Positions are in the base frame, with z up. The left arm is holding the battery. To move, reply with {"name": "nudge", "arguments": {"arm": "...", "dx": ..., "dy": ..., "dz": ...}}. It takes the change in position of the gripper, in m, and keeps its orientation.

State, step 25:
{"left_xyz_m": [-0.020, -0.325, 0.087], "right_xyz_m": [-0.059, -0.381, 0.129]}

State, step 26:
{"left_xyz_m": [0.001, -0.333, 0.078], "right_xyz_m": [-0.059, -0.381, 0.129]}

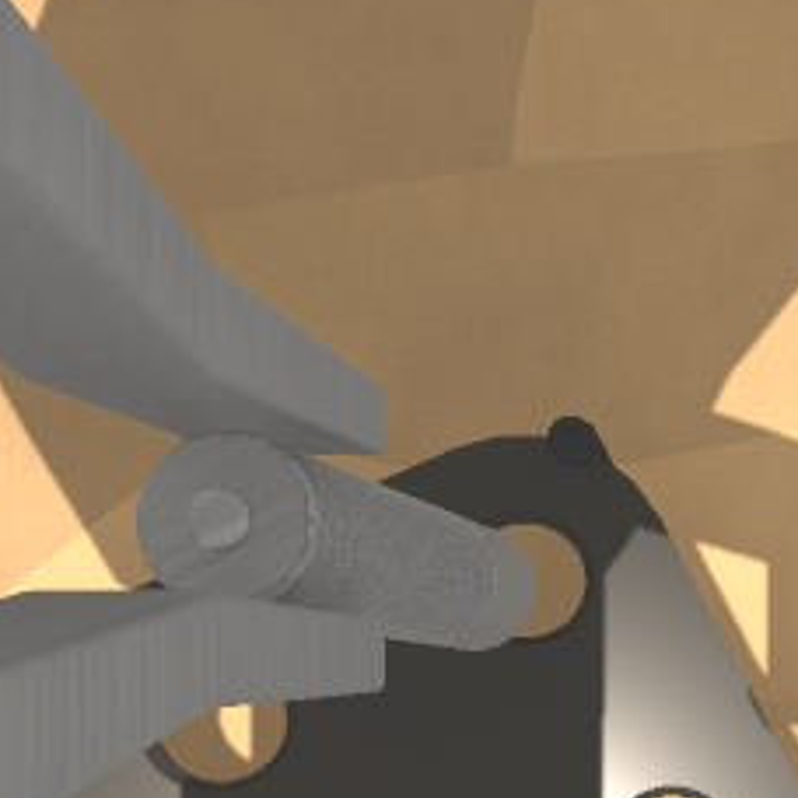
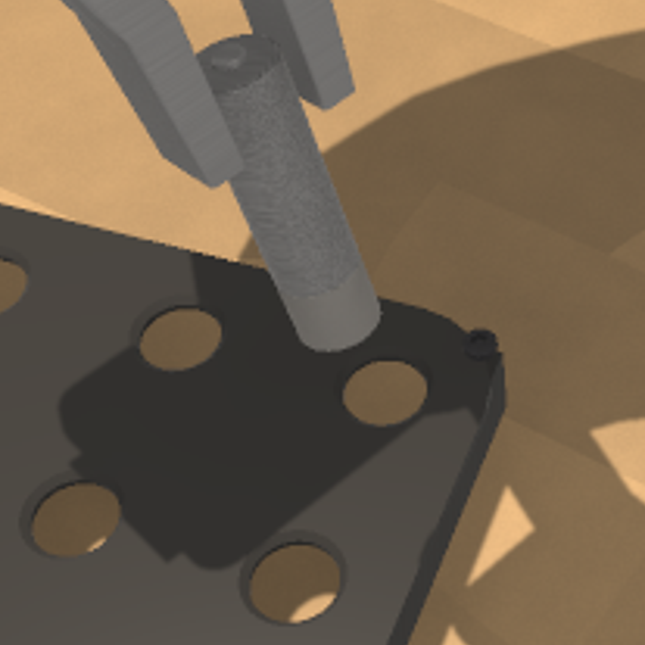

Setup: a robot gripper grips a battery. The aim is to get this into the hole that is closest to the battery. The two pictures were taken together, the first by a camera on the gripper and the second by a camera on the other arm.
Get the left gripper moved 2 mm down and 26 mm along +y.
{"name": "nudge", "arguments": {"arm": "left", "dx": 0.000, "dy": 0.026, "dz": -0.002}}
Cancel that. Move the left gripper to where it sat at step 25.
{"name": "nudge", "arguments": {"arm": "left", "dx": -0.021, "dy": 0.008, "dz": 0.009}}
